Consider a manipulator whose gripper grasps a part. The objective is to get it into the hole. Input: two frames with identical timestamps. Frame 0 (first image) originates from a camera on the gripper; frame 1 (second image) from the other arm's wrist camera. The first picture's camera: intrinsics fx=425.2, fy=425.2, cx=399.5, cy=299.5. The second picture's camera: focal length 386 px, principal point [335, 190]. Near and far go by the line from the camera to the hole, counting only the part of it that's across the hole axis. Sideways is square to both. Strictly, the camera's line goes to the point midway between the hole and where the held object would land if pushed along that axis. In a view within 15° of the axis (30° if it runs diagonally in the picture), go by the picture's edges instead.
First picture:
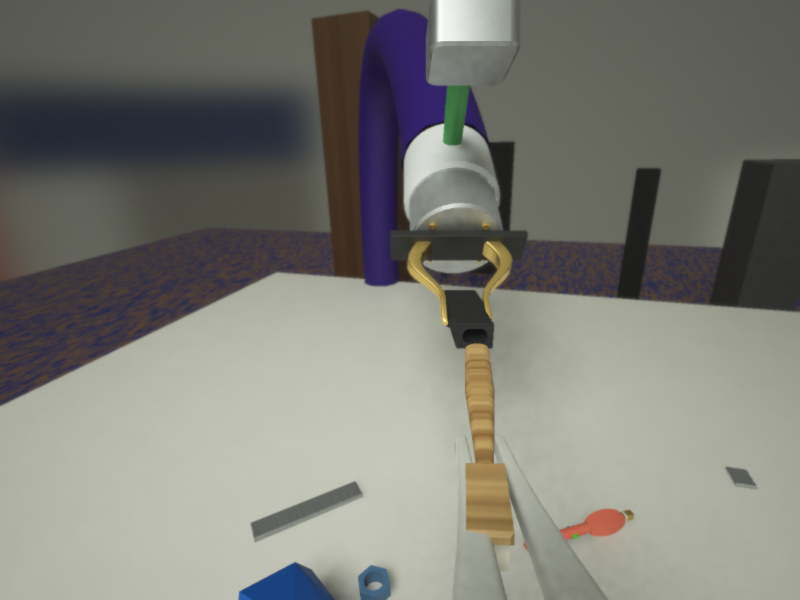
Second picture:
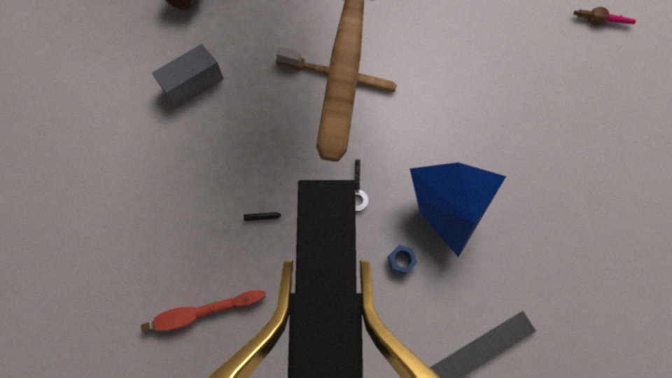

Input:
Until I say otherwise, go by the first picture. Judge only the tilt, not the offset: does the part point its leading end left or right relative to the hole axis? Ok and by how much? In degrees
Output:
Right, 8 degrees

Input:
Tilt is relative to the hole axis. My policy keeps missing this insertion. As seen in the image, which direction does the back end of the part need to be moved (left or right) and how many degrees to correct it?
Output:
Right, 8 degrees

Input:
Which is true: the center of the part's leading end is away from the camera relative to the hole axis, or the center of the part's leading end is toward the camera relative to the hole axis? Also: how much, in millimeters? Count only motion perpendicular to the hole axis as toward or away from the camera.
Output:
Away, 1.3 mm

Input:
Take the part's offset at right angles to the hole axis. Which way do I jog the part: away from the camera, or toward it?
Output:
toward

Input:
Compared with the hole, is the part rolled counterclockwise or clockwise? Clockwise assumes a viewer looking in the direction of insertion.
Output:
Counterclockwise
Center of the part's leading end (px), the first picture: [476, 347]
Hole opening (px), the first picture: [475, 336]
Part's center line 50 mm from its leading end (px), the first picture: [480, 399]
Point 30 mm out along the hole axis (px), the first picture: [486, 360]
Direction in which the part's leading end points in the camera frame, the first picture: [0.14, -0.28, 0.95]
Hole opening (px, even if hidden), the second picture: [326, 185]
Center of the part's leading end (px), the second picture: [329, 159]
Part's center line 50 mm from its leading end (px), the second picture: [348, 40]
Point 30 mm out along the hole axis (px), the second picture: [327, 106]
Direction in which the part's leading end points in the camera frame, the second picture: [-0.14, 0.95, -0.27]
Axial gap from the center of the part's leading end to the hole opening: 10.2 mm
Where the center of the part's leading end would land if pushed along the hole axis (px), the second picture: [329, 186]
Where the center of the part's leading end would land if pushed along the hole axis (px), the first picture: [473, 339]

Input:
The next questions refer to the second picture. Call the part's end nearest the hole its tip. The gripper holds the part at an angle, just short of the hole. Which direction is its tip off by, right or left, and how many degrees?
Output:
Left, 8 degrees

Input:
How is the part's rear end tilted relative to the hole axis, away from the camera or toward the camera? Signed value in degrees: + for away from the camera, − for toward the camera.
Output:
0
